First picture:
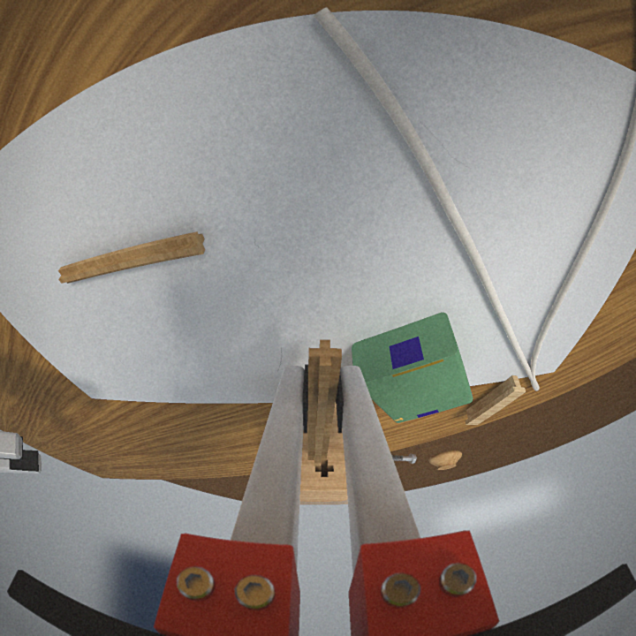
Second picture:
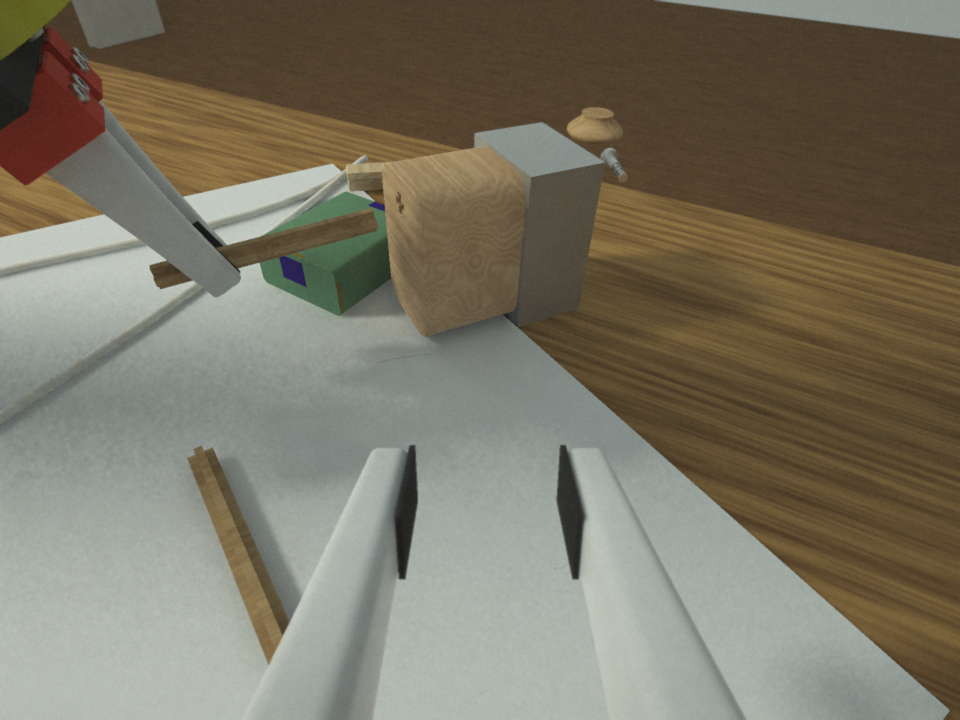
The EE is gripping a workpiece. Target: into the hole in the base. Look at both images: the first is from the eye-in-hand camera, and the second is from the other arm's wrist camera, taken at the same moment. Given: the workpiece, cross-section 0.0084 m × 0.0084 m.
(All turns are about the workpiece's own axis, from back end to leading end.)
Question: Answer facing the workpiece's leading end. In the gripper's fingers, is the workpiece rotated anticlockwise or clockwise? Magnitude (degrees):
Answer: 0°
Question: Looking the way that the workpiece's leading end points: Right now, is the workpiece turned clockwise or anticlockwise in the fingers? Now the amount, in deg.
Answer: 0°
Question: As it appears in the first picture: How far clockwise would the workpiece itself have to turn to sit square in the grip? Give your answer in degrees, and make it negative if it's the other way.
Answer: 0
